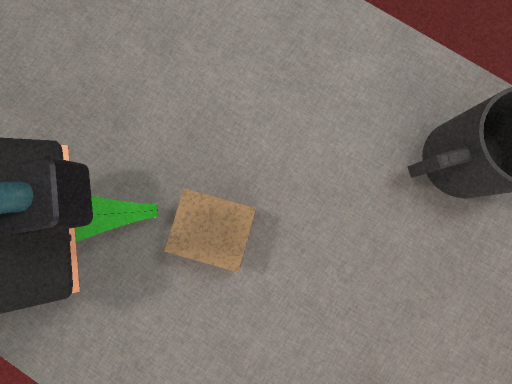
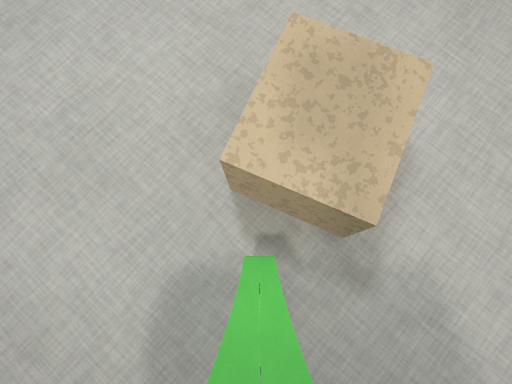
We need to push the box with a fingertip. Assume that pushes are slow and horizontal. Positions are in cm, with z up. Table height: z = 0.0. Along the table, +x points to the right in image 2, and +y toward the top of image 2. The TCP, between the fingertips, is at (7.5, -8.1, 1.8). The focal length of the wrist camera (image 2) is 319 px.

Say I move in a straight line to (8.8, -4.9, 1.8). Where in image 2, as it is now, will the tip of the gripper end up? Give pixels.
(290, 186)

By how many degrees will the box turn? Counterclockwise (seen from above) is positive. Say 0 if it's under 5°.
0

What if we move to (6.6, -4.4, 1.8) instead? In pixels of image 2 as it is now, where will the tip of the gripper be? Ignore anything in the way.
(238, 176)
